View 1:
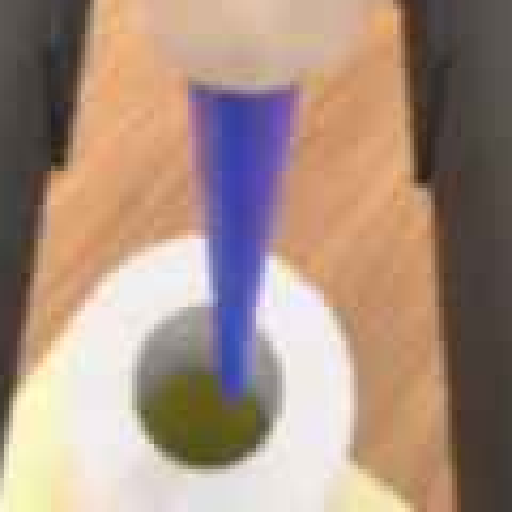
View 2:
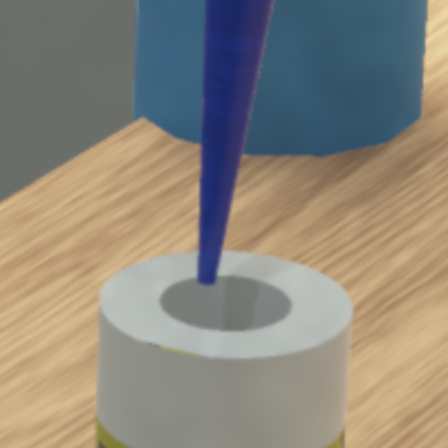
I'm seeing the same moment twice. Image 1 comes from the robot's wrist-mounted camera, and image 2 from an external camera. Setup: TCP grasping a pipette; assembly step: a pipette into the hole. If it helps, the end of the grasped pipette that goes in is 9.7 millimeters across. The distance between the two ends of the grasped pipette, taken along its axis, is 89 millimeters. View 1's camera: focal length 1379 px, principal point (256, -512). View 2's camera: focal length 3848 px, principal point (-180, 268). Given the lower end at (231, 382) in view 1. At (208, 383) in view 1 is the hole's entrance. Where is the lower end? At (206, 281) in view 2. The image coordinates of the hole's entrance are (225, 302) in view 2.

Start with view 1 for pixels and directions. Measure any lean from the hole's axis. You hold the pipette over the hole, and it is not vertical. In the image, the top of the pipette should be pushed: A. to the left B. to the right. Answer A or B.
B
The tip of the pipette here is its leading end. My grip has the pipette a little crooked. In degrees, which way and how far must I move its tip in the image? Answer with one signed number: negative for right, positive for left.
4°
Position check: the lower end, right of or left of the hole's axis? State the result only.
right
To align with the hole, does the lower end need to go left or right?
left
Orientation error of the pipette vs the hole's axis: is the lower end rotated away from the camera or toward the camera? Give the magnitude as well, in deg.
toward, 2°
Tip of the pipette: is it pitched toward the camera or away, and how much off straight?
Toward, 2°
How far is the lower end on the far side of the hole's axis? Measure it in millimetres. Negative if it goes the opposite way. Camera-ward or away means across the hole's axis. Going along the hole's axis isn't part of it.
0
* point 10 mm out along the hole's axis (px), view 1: (216, 326)
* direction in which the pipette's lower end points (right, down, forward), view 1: [-0.03, 0.86, 0.51]
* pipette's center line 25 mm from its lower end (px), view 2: (232, 55)
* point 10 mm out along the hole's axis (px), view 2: (229, 212)
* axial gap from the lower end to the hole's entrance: 2 mm
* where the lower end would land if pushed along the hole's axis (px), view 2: (205, 300)
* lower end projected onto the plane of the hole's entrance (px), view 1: (229, 393)
